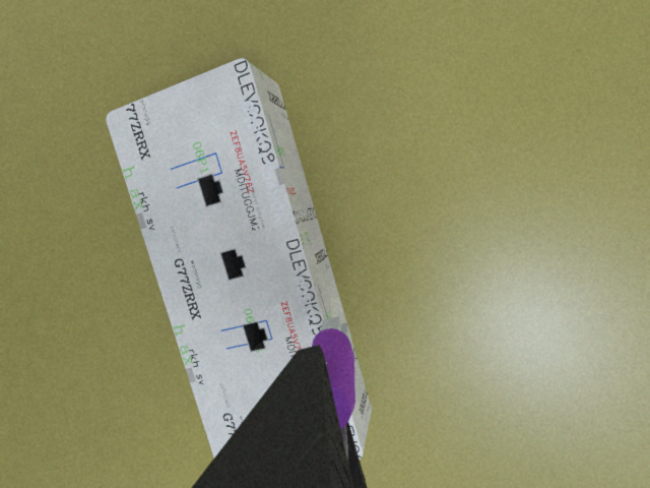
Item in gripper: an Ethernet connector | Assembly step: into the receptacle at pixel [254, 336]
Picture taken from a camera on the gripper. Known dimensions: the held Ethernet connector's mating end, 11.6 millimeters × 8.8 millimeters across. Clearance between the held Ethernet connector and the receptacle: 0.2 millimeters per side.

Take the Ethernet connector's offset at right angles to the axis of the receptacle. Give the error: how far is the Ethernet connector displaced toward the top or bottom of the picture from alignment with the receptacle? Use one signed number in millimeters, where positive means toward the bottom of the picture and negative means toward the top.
-9.8 mm

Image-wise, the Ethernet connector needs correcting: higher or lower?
Lower

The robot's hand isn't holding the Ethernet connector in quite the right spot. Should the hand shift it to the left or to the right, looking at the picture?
It should shift it to the left.

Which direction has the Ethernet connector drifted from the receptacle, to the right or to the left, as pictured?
It has drifted to the right.

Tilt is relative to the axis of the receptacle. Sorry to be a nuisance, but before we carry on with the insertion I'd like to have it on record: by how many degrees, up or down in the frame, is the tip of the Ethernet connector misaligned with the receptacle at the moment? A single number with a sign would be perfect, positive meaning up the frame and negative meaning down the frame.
+6°

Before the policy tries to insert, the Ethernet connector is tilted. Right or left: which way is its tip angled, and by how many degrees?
Left, 9 degrees

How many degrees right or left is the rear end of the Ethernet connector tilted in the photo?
9° right.
